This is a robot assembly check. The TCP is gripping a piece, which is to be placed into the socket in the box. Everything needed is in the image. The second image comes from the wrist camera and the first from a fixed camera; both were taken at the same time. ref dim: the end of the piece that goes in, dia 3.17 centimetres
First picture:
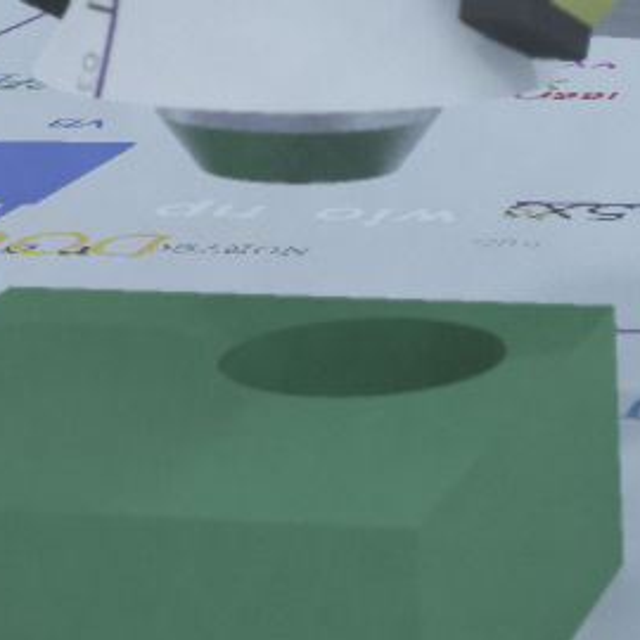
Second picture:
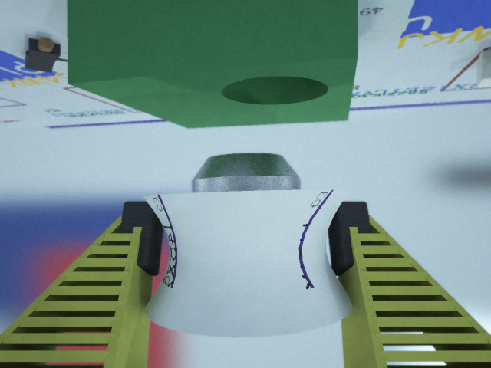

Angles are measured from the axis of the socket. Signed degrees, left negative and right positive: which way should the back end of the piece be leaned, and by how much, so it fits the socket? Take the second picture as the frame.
-2°

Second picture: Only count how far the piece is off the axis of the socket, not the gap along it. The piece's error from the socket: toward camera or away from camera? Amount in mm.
Toward camera, 3.4 mm.

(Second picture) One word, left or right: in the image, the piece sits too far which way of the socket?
left

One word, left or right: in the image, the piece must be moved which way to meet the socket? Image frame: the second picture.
right

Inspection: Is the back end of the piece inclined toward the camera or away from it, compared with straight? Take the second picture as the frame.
The back end is inclined 3° toward the camera.

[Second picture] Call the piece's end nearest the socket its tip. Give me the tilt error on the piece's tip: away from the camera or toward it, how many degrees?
Away from the camera, 3°
